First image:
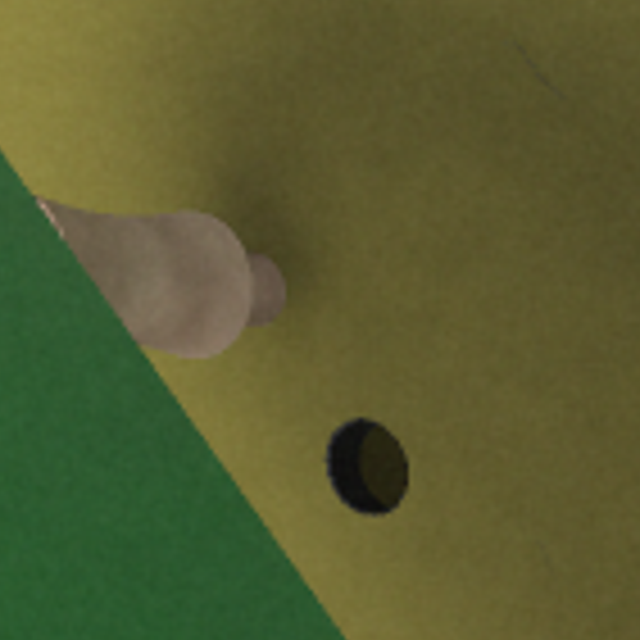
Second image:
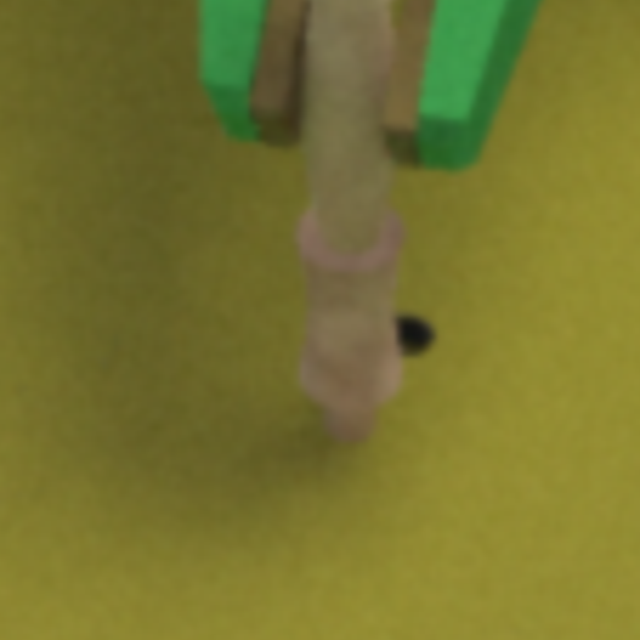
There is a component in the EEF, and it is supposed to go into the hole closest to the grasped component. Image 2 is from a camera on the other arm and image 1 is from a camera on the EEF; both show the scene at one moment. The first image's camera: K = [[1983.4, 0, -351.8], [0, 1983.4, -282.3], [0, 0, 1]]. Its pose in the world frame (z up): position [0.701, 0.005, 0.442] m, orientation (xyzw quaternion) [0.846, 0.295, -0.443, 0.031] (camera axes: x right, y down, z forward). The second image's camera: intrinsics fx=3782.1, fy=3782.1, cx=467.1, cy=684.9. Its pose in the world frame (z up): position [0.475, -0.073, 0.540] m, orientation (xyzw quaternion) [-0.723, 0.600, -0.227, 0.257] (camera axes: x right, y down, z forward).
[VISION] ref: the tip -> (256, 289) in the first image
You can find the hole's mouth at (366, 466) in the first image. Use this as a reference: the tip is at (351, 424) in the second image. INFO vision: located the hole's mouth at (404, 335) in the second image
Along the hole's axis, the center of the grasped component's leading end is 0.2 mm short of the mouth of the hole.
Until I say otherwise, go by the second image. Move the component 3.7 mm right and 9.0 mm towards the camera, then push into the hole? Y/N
No. That move goes the wrong way. Shift the component 3.7 mm right and 9.0 mm away from the camera. Then guide it straight in.
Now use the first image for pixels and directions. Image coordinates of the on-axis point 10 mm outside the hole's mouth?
(244, 471)
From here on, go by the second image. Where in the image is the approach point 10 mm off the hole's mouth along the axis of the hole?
(405, 232)
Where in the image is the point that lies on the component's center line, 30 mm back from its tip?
(350, 106)
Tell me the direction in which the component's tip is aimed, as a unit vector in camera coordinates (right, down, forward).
[-0.02, 0.62, 0.78]
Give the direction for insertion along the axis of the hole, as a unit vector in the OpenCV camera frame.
[-0.02, 0.64, 0.76]
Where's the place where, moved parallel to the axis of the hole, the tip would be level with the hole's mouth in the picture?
(351, 426)
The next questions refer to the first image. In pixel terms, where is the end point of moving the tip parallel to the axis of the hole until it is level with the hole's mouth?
(258, 290)
